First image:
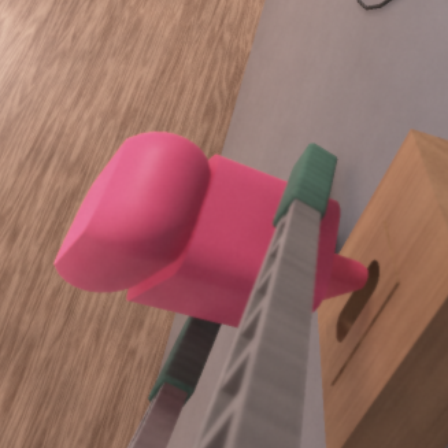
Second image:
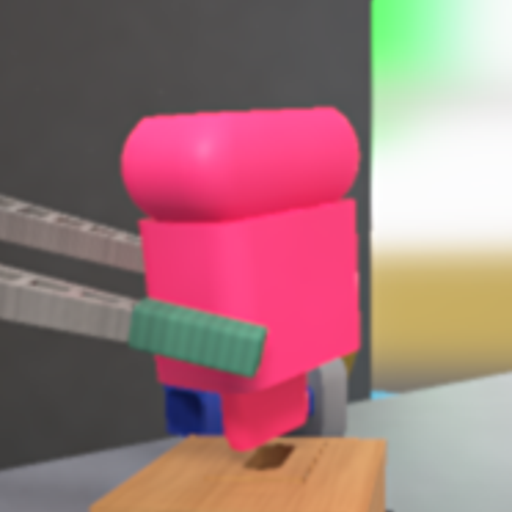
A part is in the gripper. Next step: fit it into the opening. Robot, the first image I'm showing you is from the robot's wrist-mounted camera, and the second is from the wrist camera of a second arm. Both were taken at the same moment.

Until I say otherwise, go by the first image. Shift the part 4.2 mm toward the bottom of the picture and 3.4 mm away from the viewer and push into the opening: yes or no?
No. Swing the part's tail end 5° toward the bottom of the picture and 8° away from the viewer, pivoting on its tip. Turn it 28° anticlockwise, as seen from its tail end. Then make that move, and slide it straight in.
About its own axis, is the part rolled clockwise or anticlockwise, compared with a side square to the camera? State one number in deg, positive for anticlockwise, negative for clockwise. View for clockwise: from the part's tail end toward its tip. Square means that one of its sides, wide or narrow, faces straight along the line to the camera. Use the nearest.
+17
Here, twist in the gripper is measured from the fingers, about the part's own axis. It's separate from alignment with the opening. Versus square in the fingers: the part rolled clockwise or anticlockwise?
clockwise
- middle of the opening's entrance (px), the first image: [356, 301]
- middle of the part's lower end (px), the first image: [343, 283]
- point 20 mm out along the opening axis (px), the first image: [295, 290]
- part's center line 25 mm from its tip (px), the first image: [269, 260]
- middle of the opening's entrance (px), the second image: [270, 456]
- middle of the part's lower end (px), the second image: [269, 434]
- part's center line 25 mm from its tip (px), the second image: [261, 335]
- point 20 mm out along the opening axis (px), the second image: [269, 378]
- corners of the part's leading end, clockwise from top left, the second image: [226, 447], [289, 417], [309, 421], [246, 452]
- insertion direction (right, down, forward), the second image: [0.01, 0.98, 0.22]
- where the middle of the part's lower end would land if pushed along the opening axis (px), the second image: [269, 460]
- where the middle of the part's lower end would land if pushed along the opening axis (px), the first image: [363, 287]
